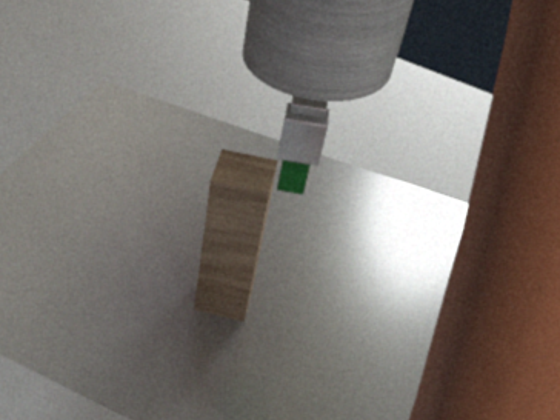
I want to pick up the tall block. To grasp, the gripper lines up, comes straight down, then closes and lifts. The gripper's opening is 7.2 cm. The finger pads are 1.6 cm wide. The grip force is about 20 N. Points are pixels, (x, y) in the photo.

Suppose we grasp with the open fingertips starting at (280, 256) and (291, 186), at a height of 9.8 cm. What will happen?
The fingers miss it, and close on air.
